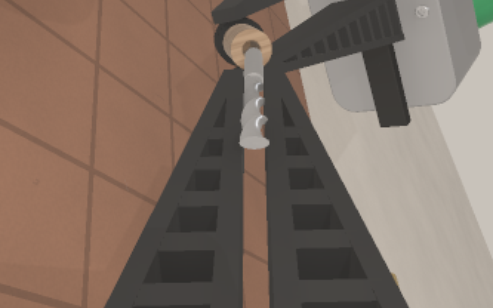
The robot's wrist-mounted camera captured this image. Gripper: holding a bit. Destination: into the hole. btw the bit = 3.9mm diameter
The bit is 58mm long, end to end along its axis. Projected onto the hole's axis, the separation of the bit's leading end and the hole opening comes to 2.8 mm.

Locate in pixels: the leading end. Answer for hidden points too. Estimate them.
(253, 55)

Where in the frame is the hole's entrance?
(251, 49)

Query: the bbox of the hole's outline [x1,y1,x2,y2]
[242, 40, 260, 58]

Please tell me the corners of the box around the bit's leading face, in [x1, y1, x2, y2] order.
[244, 47, 262, 64]

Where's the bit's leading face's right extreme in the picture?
(262, 55)

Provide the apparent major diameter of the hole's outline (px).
18 px

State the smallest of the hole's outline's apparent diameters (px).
18 px

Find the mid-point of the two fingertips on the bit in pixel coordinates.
(253, 87)

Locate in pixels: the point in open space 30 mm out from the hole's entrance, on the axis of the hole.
(277, 69)

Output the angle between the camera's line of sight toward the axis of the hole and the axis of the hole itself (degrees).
12°

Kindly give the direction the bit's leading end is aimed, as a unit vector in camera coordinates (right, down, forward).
[-0.03, -0.23, 0.97]

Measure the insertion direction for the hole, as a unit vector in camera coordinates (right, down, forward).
[-0.19, -0.17, 0.97]

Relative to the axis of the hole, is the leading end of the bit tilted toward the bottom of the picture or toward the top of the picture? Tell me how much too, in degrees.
Up, 3°

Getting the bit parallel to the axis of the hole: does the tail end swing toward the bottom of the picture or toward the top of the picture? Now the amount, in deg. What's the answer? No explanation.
Up, 3°

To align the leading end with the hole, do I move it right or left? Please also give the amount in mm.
0.0 mm

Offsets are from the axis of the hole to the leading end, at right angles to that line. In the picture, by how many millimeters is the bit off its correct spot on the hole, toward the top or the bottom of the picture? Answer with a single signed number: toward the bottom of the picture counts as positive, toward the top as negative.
+1.1 mm

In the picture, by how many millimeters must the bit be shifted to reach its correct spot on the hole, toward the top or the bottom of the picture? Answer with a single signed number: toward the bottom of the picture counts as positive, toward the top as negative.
-1.1 mm

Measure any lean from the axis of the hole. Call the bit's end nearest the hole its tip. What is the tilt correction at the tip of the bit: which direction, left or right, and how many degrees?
Left, 9°

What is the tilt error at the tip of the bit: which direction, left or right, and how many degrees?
Right, 9°

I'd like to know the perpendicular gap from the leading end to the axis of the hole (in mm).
1.1 mm
